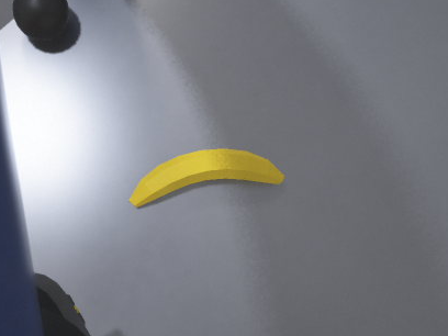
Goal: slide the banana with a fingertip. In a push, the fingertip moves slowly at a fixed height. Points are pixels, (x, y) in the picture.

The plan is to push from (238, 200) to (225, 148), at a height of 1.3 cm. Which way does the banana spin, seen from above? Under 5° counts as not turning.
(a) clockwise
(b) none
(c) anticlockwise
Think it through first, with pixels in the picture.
In the picture, it goes mostly up.
The center of mass is at (204, 171).
The push's line passes right of the center of mass.
Pushing up, right of the center of mass, turns it counterclockwise.
Answer: c
